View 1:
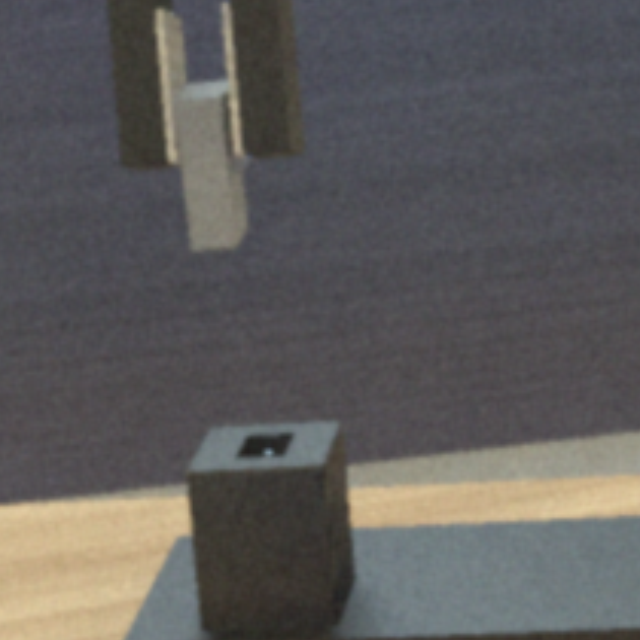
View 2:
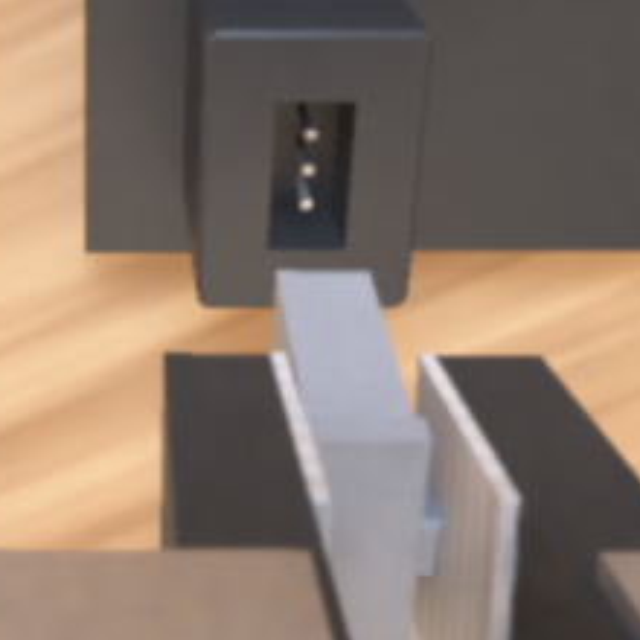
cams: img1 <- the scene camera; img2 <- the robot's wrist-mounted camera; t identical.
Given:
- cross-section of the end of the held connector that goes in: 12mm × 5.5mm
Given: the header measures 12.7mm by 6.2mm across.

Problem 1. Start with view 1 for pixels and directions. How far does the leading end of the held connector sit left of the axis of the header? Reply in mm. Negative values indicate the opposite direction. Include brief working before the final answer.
Leading end at (220, 241), header at (265, 445)
Gap along the axis ≈ 26.3 mm
Pushed straight in, it lands at (238, 447)
Its miss has a component of 26.3 px left
Scale that way ≈ 8.13 px/mm
Offset = 26.3 / 8.13 = 3.2 mm
So: 3.2

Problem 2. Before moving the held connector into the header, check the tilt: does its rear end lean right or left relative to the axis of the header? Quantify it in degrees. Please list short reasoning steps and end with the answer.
Leading end at (220, 241)
10 mm back along its center line: (211, 161)
If it were straight, that would be at (213, 161)
The difference has a component of 2.0 px left
At about 8.23 px/mm, that's 2.0 / 8.23 = 0.2 mm
Its rear end leans asin(0.2 / 10) = 1° that way, so its leading end points right
So: Left, 1°
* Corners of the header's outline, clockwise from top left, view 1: (246, 435), (295, 432), (284, 456), (234, 459)
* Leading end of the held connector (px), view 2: (315, 355)
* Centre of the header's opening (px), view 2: (311, 177)
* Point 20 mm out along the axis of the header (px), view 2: (352, 304)
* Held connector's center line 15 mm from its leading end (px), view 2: (348, 505)
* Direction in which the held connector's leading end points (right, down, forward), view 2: [-0.01, -0.43, 0.90]
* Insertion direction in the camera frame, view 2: [-0.03, -0.43, 0.90]
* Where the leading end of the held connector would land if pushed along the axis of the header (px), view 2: (269, 178)
